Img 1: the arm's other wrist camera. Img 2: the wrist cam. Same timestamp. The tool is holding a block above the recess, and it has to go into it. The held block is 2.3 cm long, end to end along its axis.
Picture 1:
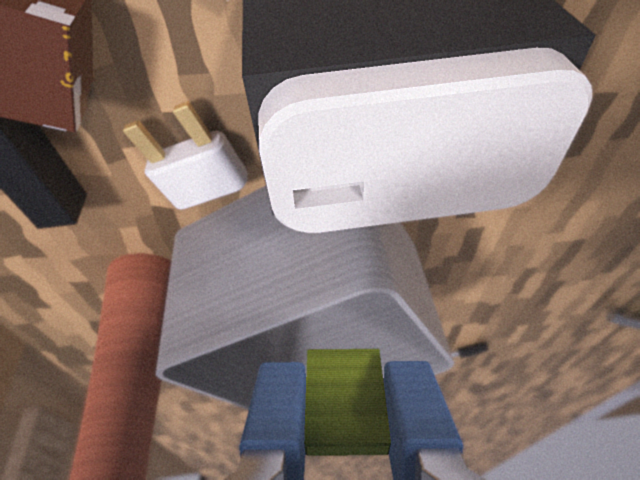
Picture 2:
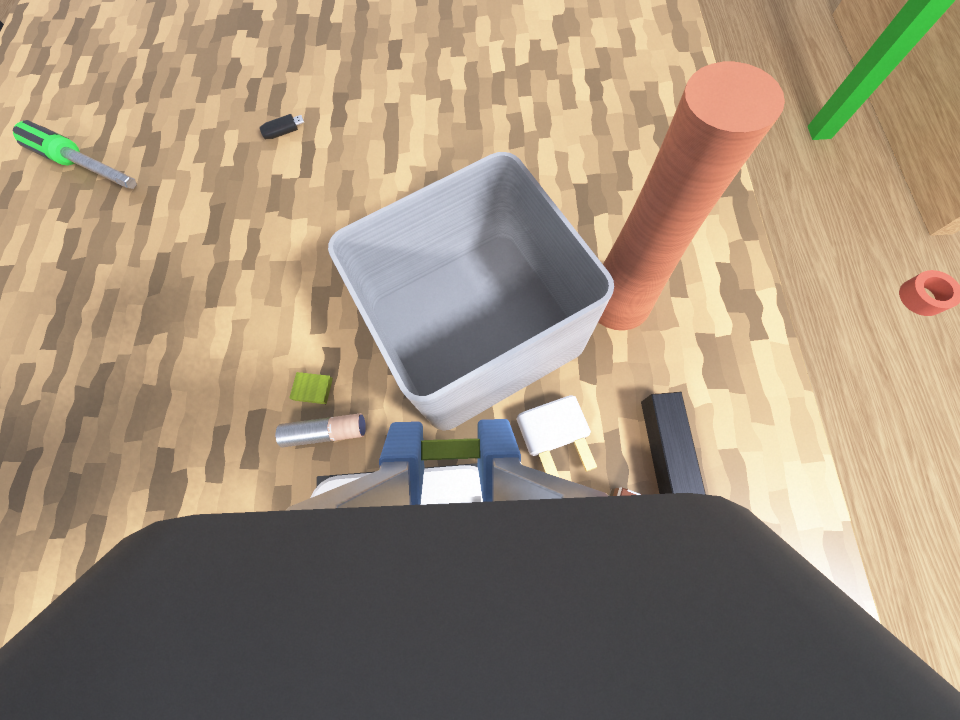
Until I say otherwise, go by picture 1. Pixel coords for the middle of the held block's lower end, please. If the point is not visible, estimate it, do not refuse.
(343, 354)

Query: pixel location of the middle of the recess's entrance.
(328, 195)

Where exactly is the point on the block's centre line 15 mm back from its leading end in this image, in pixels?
(345, 414)

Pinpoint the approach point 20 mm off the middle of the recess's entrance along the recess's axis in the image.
(339, 255)

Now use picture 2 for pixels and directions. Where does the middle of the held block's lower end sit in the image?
(450, 447)

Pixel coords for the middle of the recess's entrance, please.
(458, 506)

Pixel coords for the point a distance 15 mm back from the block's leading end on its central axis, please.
(450, 448)

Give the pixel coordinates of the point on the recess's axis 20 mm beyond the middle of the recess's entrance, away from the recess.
(453, 506)

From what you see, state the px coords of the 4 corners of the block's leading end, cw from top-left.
(426, 441), (474, 439), (474, 453), (426, 455)

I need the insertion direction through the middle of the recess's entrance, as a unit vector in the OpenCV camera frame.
[0.05, 0.32, 0.94]

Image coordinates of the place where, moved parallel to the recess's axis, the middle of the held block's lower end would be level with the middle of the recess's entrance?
(460, 458)

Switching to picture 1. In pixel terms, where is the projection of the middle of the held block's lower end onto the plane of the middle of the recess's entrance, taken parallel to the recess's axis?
(324, 241)

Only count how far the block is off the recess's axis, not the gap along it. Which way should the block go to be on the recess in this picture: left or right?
right

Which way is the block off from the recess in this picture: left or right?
left

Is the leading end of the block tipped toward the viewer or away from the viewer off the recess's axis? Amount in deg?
10 deg away

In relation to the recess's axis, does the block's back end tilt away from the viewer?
No

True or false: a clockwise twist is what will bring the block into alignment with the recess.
False

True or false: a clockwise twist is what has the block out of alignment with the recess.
True

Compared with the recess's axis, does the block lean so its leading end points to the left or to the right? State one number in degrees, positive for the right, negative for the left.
6

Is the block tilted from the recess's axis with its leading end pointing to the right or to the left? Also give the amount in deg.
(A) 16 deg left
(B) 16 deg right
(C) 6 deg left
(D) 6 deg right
D

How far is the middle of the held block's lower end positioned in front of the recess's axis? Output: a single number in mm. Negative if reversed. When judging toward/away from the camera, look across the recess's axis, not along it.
-19.1

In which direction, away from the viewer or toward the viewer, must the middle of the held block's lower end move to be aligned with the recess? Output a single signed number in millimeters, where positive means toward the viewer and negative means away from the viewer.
19.1

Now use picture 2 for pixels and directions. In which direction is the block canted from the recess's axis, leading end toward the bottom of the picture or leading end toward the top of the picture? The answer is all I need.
Up

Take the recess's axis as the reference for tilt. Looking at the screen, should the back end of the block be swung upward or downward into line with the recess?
upward

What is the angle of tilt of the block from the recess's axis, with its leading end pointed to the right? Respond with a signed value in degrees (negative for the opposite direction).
-7

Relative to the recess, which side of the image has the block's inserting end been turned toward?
Left
